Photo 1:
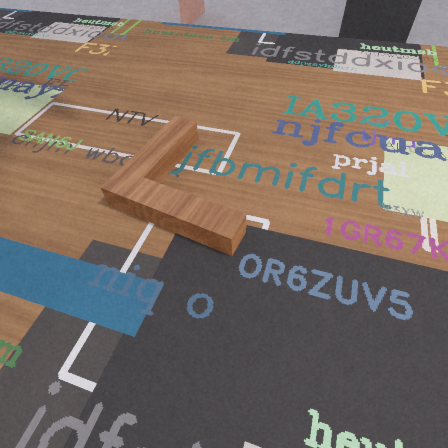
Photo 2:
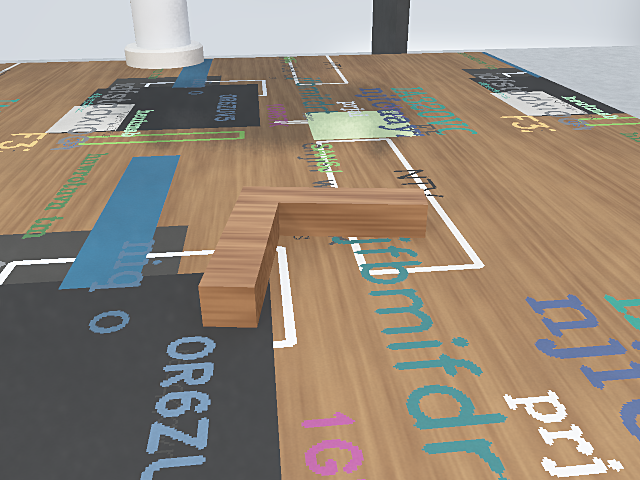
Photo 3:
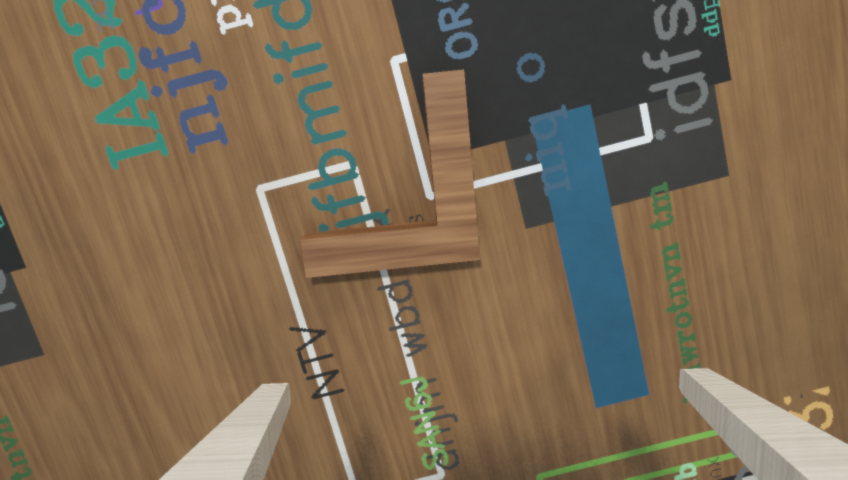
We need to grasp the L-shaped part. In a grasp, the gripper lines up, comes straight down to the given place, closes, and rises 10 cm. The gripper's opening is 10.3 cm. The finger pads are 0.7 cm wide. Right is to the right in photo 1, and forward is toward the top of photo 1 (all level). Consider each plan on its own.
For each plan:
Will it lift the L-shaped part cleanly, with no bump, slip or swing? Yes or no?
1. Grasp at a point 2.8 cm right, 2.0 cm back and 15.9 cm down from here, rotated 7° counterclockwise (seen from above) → Yes
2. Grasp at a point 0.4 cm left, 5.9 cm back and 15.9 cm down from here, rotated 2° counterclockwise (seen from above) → No
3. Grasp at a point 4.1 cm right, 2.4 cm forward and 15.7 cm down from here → No
